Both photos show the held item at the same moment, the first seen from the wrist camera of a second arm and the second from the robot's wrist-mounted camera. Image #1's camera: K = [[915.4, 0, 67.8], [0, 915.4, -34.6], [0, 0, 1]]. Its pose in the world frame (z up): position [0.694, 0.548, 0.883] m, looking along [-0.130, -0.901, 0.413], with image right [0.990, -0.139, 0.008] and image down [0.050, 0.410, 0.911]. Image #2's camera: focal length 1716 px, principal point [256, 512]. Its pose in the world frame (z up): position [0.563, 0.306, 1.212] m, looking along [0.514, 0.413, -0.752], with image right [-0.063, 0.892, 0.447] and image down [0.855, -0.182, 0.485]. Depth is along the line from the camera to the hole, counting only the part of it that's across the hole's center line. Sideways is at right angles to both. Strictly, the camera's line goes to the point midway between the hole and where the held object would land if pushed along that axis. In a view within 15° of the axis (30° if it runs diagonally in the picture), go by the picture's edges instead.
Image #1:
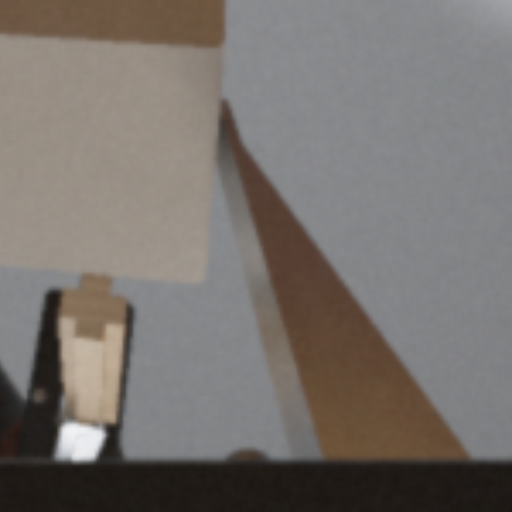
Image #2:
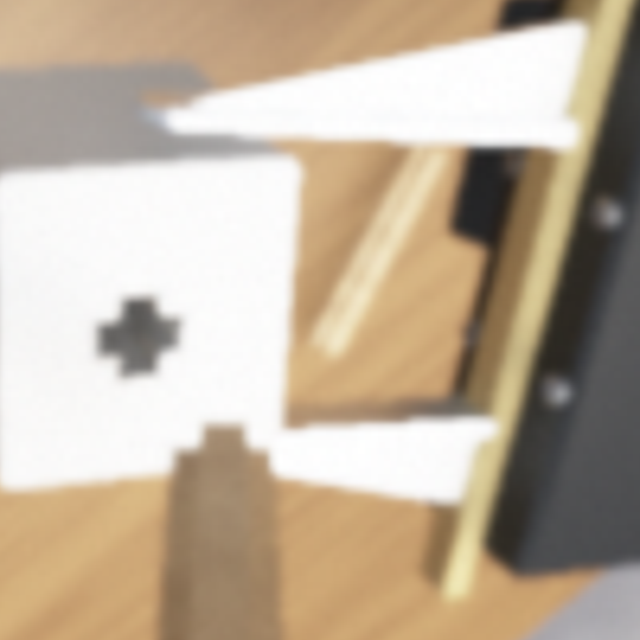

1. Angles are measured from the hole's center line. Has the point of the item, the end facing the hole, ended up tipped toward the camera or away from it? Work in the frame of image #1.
Toward the camera
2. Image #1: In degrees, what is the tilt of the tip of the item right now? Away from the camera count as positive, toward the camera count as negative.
-19°
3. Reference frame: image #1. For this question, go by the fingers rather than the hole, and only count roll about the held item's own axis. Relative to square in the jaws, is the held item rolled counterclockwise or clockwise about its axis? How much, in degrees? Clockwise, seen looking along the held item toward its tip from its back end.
0°
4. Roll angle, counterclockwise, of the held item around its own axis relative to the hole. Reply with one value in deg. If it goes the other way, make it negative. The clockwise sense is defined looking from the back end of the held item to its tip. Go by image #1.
2
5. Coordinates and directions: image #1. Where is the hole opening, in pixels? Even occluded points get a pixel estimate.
[83, 175]
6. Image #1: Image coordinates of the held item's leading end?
[93, 306]
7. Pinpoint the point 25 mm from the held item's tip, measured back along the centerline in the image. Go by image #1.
[92, 342]
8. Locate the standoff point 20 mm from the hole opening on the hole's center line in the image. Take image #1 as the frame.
[84, 245]
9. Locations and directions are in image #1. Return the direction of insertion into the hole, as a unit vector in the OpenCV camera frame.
[-0.02, -0.85, -0.52]
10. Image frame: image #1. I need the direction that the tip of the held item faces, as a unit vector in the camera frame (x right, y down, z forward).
[-0.02, -0.63, -0.78]
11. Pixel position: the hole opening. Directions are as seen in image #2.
[139, 337]
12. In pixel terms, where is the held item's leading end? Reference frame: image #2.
[223, 465]
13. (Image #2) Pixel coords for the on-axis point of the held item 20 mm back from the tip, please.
[221, 537]
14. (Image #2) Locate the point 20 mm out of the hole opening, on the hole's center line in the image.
[178, 396]
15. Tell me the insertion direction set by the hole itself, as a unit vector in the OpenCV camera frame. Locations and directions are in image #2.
[-0.33, -0.50, 0.80]
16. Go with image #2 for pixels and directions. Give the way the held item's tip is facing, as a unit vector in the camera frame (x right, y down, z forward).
[-0.01, -0.47, 0.88]
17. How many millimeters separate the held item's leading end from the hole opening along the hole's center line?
37.7 mm
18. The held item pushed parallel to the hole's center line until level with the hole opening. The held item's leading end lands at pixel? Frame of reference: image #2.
[145, 347]
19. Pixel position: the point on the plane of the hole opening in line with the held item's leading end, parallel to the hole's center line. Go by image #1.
[91, 179]
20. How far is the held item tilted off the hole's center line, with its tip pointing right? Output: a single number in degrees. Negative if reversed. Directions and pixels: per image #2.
15
